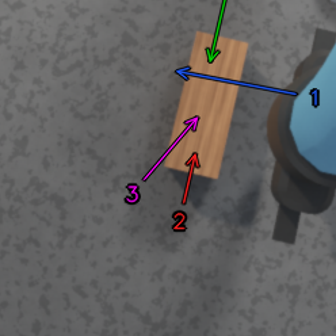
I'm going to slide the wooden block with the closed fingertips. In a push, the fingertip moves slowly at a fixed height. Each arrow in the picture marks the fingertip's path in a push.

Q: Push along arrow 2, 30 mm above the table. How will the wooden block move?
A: It slides along with almost no turn.
